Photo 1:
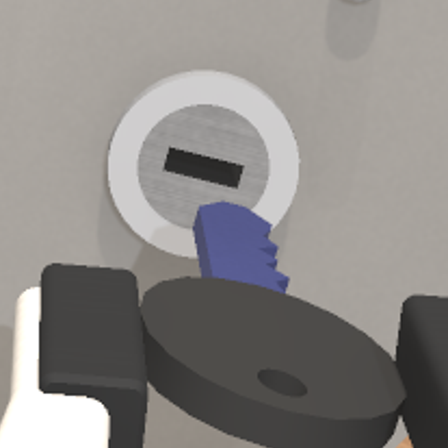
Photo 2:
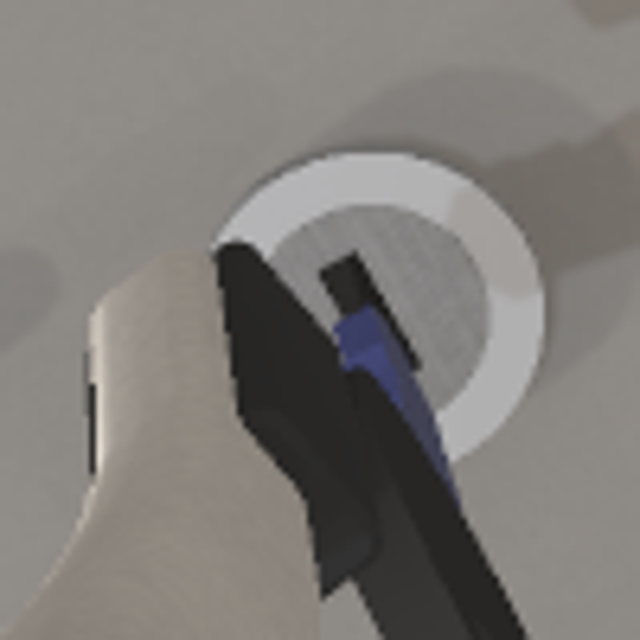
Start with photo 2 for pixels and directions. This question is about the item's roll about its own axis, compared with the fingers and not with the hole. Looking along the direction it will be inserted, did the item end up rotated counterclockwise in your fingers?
No
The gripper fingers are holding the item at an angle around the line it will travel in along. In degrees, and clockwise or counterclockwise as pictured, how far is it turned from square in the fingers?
9.7 degrees, clockwise
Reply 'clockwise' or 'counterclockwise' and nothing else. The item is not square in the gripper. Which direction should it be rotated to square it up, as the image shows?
counterclockwise
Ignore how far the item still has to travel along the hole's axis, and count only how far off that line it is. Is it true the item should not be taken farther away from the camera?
No
